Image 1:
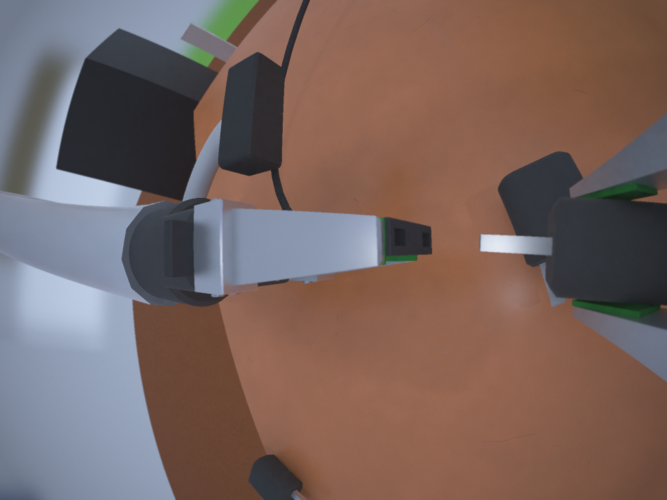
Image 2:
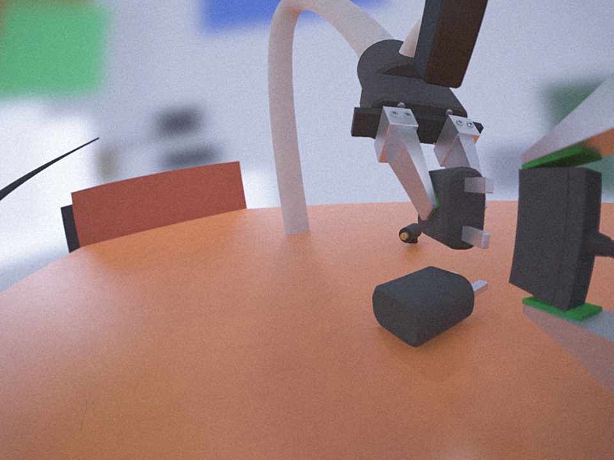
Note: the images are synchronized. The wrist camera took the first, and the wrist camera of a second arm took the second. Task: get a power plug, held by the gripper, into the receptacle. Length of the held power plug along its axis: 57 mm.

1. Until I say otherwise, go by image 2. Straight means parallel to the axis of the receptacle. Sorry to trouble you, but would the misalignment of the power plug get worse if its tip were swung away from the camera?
No

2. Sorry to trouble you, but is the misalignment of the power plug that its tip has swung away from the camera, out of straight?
No

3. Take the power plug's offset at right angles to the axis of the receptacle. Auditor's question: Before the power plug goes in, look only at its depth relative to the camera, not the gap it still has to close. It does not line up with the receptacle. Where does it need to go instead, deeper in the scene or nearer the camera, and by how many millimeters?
Nearer the camera, 2.5 mm

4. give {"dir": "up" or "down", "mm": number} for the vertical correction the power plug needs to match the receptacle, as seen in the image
{"dir": "down", "mm": 2.1}

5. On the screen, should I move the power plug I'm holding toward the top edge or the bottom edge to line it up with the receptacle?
bottom
